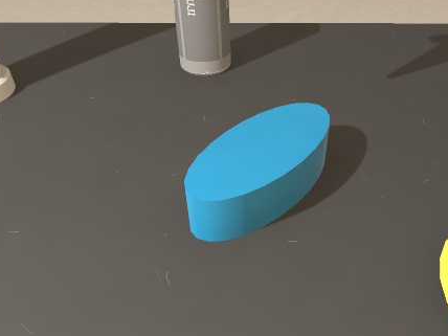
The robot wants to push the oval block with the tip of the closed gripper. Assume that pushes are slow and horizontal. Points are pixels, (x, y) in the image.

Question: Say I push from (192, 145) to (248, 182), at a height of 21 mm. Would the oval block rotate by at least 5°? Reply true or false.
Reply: true
